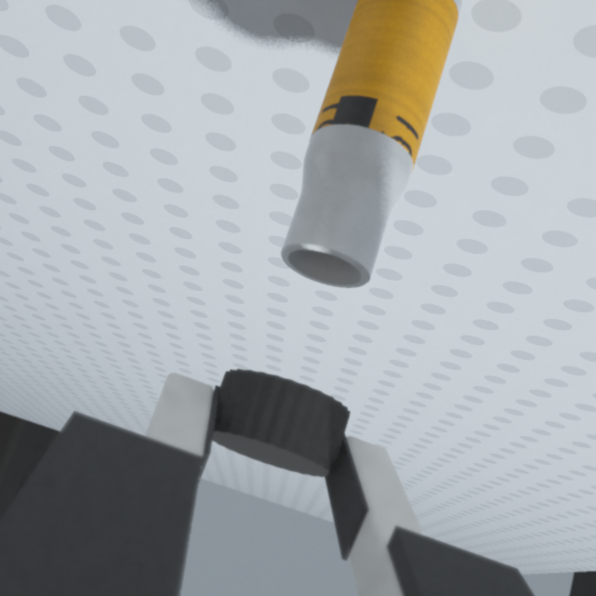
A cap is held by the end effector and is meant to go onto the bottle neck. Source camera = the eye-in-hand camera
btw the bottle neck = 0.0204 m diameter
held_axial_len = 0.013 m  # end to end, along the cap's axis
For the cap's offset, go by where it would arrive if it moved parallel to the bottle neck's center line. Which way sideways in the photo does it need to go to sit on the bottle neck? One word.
left
